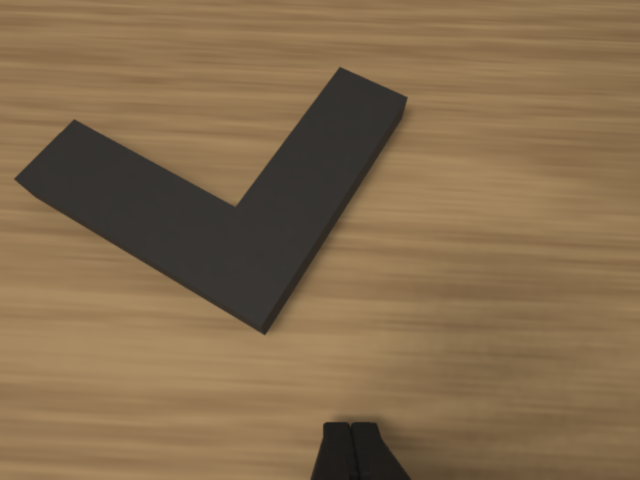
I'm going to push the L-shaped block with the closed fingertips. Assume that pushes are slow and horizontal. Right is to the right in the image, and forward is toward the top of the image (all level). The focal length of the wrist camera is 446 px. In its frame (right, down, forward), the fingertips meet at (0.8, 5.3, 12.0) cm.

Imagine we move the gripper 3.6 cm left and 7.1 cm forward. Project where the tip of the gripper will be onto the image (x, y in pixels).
(235, 203)

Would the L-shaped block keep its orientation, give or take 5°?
No

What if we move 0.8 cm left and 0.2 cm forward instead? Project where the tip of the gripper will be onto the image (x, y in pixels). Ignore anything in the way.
(321, 429)

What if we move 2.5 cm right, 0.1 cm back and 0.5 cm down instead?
(436, 438)
